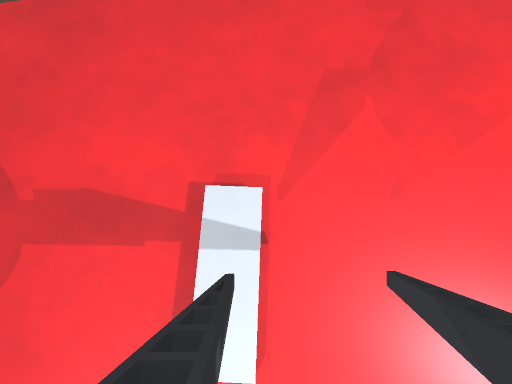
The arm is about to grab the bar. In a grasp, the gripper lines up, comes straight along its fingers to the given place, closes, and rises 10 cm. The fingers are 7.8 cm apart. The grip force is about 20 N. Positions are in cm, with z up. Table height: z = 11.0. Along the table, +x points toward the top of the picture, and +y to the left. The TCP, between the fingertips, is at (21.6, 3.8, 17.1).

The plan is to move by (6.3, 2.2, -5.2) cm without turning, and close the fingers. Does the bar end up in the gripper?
No.

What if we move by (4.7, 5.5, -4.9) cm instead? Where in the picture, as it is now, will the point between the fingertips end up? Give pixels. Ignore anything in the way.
(220, 211)

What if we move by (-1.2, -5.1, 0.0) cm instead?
(413, 304)

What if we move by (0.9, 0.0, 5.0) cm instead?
(334, 252)
